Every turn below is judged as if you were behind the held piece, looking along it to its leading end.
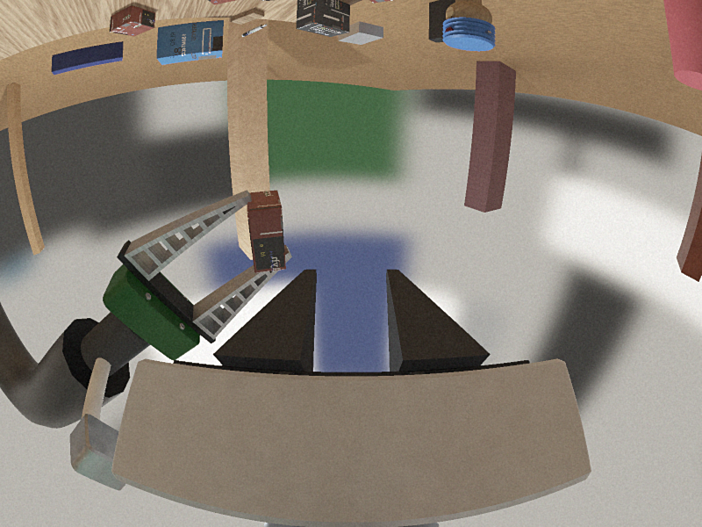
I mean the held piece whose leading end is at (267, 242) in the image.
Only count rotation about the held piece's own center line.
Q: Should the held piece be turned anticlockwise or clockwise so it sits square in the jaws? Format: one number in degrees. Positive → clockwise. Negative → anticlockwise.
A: +28
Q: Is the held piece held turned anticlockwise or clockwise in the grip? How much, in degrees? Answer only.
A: Anticlockwise, 28 degrees
